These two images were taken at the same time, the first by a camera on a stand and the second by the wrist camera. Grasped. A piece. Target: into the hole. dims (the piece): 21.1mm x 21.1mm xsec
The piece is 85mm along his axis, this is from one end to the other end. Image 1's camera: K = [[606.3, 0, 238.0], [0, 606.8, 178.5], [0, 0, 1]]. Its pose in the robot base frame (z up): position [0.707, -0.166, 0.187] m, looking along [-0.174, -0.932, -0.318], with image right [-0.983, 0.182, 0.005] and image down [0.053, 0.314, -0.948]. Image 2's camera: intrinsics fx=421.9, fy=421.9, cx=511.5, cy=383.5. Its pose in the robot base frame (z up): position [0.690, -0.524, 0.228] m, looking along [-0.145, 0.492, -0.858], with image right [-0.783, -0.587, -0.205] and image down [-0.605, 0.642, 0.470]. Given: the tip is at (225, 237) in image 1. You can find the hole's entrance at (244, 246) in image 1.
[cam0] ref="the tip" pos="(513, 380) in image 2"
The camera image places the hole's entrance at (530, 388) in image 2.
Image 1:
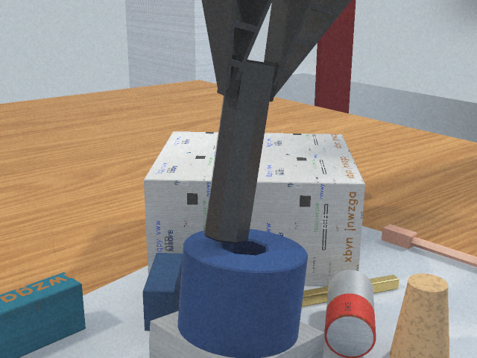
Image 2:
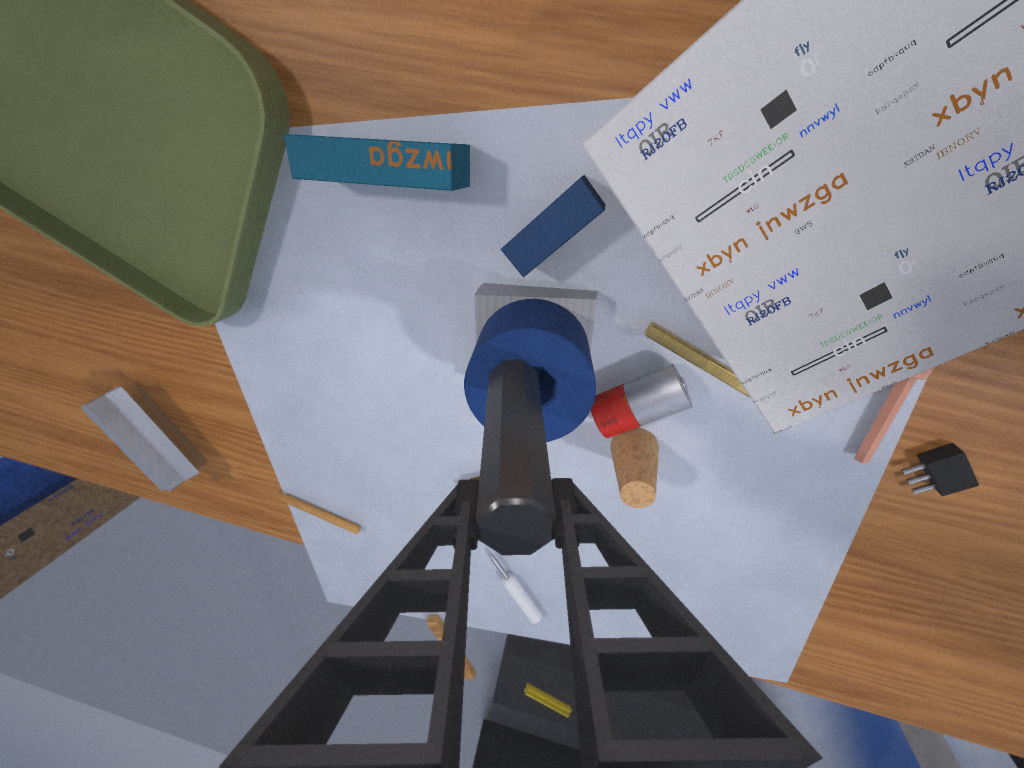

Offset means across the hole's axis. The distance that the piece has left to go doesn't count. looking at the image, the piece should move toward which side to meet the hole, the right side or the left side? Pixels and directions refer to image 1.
the right side
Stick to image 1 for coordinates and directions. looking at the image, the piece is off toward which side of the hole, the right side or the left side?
the left side
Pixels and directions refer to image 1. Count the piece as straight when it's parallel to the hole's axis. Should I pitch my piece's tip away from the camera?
Yes.
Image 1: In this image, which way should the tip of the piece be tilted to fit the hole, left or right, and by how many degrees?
Right, 3.2 degrees
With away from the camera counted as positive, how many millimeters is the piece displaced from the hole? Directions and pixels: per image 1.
-2 mm
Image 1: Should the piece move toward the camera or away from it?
away
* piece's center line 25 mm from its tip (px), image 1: (232, 187)
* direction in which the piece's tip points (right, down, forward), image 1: [-0.15, 0.98, 0.16]
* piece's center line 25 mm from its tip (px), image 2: (513, 410)
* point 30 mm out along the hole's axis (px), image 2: (527, 425)
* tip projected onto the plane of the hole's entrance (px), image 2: (514, 375)
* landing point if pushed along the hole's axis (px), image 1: (224, 245)
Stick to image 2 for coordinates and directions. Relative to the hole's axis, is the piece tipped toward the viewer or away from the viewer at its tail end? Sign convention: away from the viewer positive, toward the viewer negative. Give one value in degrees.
-0.6
